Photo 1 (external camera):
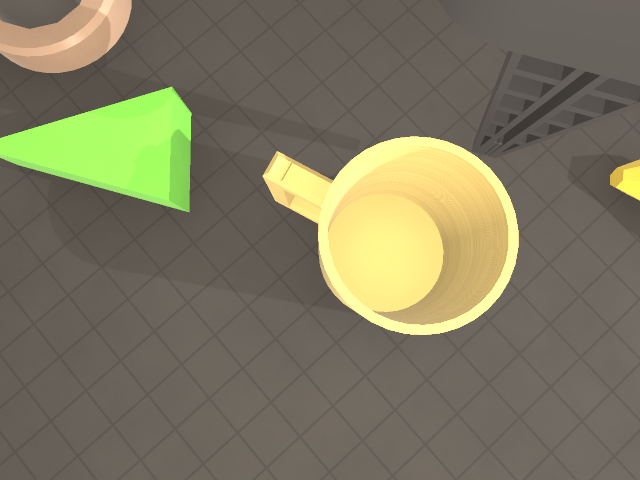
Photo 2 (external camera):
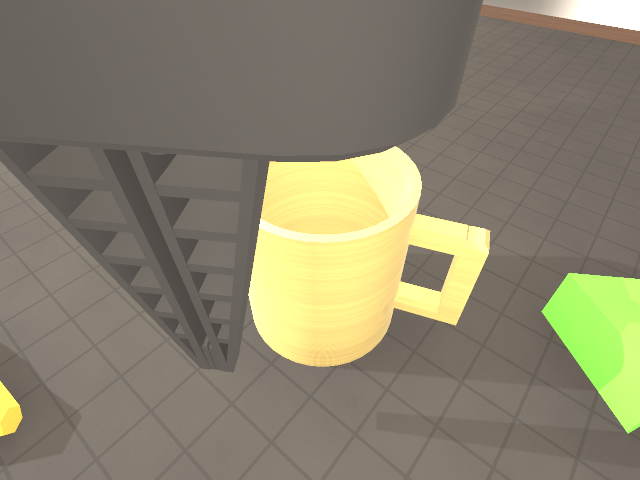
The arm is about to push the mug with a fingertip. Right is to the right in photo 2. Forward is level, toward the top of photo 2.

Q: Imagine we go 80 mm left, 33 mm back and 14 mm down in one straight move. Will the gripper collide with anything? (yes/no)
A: no
